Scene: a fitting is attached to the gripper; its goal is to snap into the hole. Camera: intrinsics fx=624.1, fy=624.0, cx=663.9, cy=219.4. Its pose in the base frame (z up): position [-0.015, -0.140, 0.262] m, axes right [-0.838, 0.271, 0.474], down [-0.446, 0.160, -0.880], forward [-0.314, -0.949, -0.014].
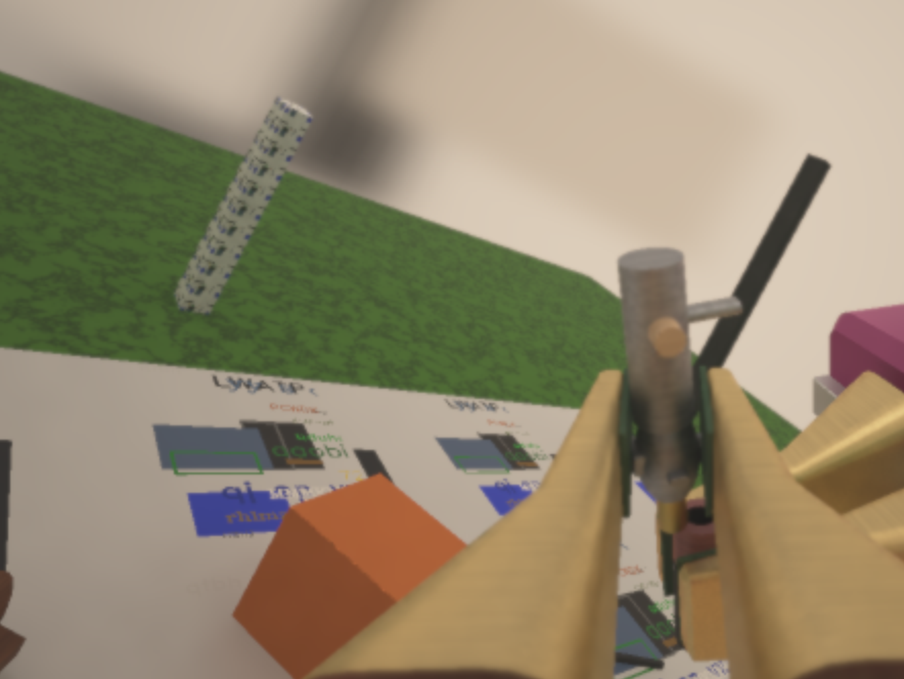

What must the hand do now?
Tilt the fitting's tail end 3° to the right and 6° away from the viewer, pivoting on its tip. Shift the fitting 5 mm to the right and 3 mm away from the viewer. Then guide it straight in.
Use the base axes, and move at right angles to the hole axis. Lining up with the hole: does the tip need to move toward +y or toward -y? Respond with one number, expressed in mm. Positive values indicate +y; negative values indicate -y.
-1
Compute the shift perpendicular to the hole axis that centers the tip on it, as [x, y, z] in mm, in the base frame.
[-5.0, -1.0, 3.0]
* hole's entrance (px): [700, 515]
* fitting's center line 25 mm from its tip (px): [663, 406]
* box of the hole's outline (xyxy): [684, 505, 716, 525]
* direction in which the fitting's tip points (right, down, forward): [0.08, 0.96, 0.27]
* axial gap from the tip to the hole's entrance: 0 mm
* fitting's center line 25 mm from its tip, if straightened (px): [670, 399]
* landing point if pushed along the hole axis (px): [673, 524]
